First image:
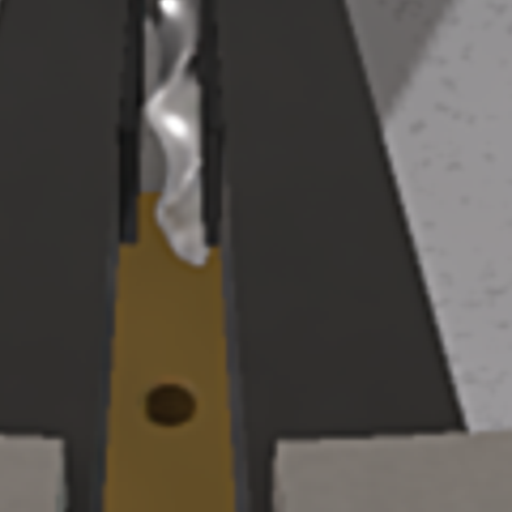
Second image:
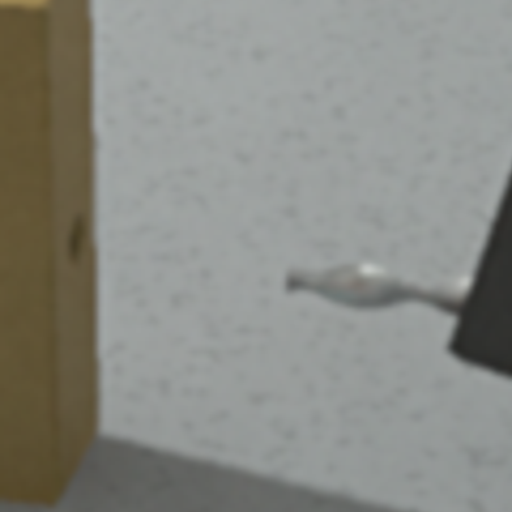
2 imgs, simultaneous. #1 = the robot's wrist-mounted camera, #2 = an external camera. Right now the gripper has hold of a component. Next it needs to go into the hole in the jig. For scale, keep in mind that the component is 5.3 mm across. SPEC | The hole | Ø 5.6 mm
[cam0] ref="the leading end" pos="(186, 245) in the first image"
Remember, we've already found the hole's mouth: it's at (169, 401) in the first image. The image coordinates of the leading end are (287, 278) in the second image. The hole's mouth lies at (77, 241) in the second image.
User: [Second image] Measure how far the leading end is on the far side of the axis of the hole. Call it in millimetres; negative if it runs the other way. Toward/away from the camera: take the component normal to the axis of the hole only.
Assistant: -1.3
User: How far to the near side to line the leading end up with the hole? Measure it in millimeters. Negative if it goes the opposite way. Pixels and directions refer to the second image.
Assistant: -1.3
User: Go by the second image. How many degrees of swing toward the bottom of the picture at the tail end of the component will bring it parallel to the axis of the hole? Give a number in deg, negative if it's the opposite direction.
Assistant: 0
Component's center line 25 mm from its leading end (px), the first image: (174, 47)
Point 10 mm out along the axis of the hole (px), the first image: (167, 352)
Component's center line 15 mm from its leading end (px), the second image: (412, 291)
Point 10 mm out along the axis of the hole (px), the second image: (157, 248)
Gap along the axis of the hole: 26.4 mm
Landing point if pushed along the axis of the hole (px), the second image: (72, 258)
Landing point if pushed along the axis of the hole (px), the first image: (189, 391)
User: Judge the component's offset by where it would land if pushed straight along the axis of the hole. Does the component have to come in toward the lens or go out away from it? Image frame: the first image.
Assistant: in
